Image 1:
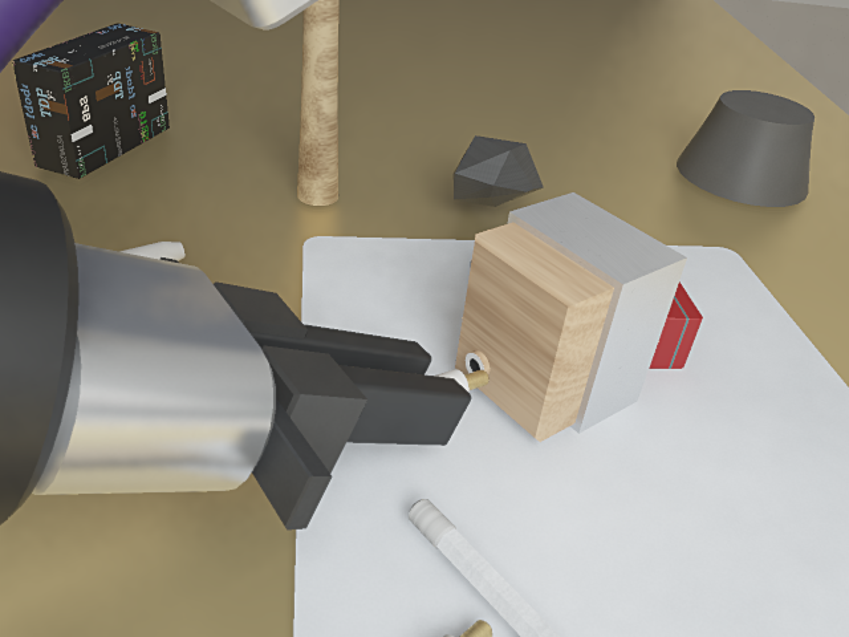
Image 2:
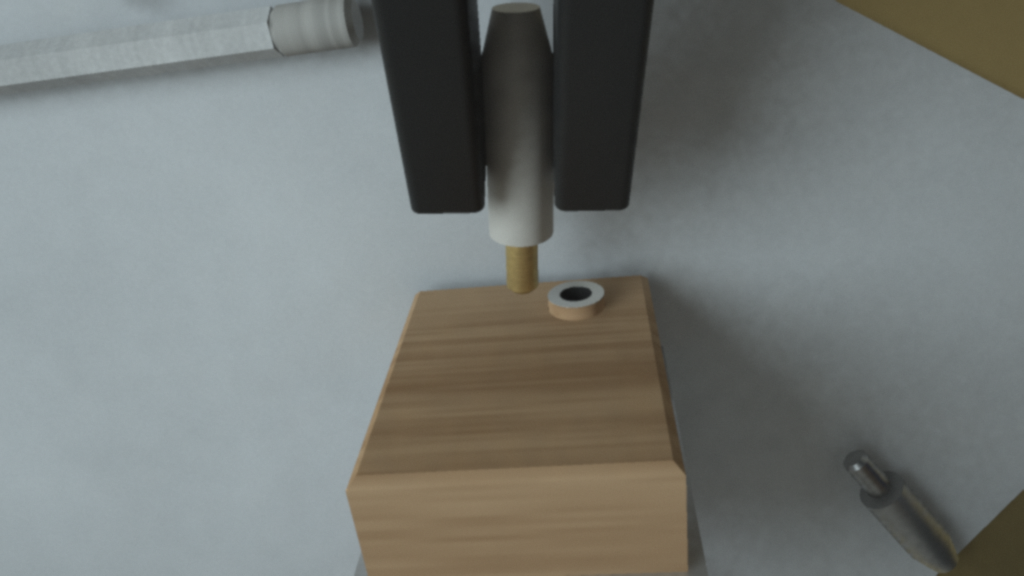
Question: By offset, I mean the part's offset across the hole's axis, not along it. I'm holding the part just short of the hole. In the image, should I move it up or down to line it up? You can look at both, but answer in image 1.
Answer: up
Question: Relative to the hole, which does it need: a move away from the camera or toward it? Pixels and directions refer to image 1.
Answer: away
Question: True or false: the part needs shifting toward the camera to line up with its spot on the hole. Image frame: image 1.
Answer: False
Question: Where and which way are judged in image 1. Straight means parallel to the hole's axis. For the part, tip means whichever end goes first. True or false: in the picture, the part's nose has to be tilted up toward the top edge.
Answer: True
